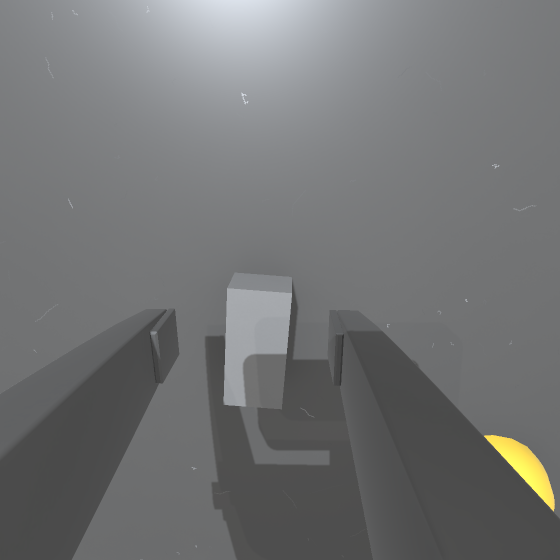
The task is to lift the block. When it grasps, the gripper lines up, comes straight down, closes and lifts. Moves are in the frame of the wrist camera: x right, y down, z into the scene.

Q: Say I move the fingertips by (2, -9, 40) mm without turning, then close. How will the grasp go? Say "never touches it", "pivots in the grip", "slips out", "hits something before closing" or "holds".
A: holds
